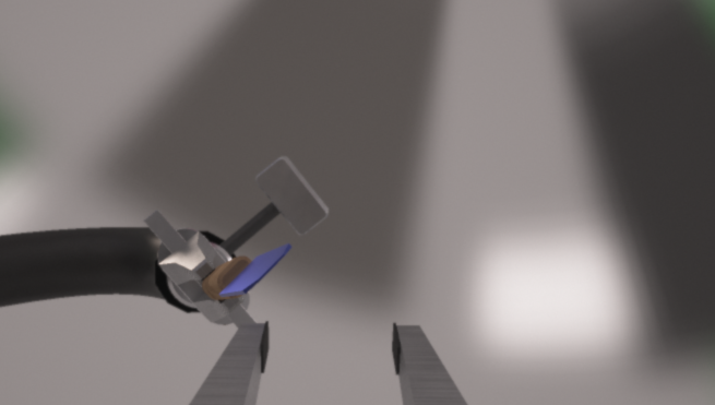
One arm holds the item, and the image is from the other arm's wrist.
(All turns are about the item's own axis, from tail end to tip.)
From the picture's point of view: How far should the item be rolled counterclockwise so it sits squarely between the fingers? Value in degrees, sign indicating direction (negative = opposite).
-4

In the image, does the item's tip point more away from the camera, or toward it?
toward

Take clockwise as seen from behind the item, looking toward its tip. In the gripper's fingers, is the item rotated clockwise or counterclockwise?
clockwise
